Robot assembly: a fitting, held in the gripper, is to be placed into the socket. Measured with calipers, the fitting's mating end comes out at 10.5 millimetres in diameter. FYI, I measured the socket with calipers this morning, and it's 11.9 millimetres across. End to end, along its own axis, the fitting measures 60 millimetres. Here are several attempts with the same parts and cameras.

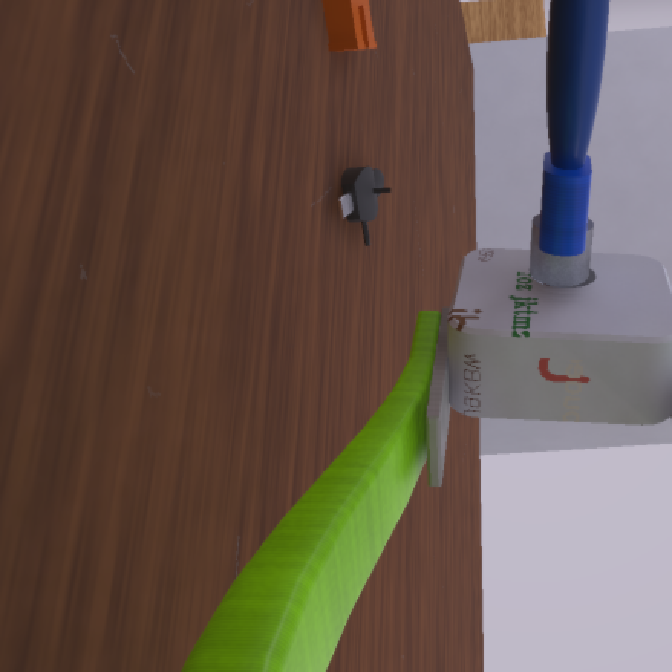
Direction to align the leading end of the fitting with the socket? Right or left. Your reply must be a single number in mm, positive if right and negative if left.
1
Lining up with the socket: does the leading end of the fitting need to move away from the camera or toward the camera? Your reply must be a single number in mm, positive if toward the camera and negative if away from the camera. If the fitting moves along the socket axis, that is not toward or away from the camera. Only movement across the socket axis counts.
-4
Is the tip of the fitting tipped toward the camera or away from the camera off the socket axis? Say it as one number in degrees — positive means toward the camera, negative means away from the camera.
0
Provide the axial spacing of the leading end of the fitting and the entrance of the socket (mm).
2 mm

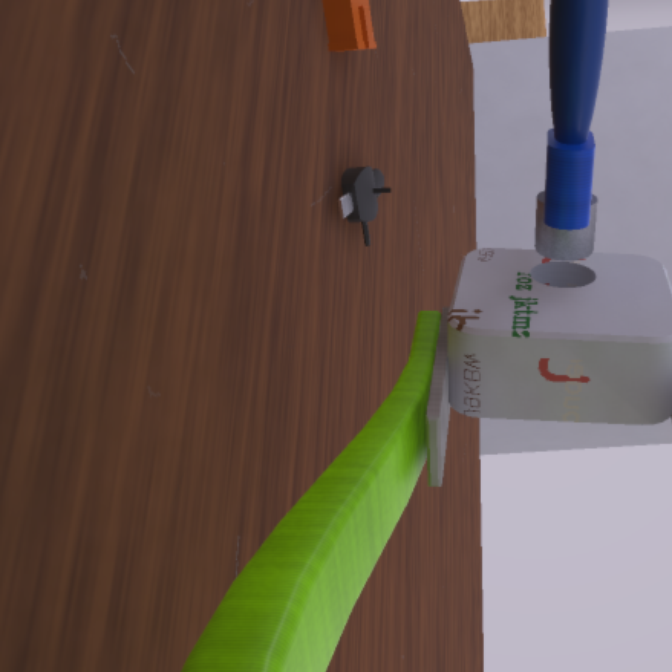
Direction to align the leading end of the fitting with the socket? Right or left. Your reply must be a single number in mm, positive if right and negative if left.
0
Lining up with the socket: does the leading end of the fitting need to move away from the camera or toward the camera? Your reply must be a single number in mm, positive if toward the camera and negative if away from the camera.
0
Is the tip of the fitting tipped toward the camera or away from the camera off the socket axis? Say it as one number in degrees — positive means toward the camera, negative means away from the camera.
0
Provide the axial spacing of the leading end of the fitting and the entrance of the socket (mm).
5 mm

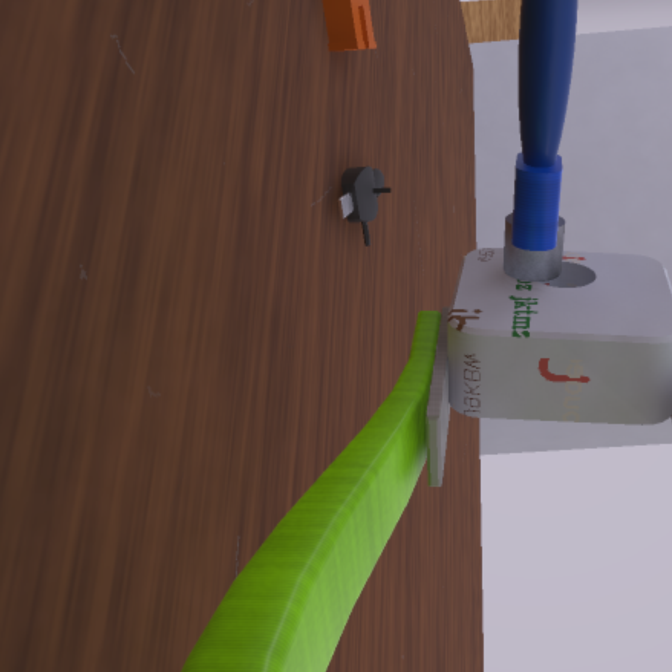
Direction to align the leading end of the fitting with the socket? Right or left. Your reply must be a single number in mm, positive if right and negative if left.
6
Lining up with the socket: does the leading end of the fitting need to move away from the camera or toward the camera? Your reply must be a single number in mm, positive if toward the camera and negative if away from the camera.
0
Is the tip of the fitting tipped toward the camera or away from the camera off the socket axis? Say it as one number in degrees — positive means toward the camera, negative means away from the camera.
2
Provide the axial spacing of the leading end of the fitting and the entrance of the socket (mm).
0 mm
